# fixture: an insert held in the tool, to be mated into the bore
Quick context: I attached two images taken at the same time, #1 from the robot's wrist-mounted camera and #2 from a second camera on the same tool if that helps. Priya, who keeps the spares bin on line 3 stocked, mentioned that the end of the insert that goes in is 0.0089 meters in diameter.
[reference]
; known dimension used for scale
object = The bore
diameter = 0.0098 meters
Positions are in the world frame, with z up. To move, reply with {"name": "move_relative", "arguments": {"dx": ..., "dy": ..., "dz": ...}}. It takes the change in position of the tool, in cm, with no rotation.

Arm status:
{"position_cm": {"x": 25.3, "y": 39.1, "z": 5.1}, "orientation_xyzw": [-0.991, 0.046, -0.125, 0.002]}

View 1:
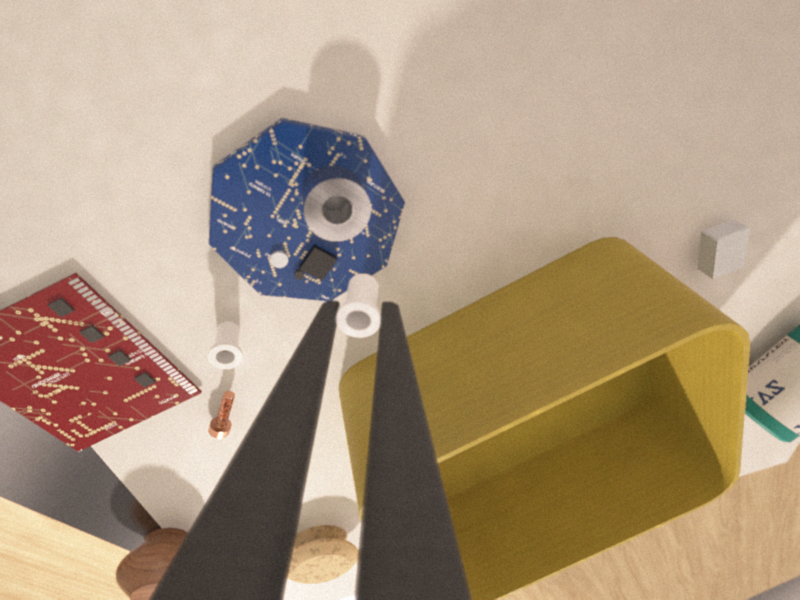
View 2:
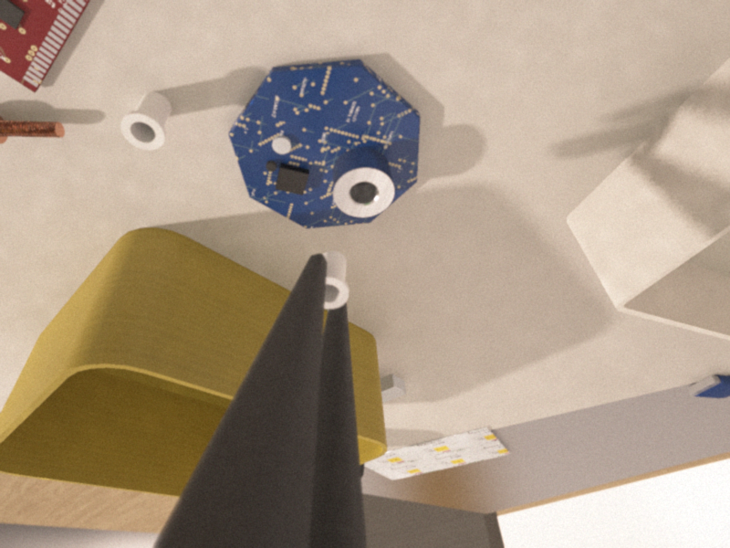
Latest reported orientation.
[-0.991, 0.046, -0.125, 0.002]
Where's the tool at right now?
{"x": 25.3, "y": 39.1, "z": 5.1}
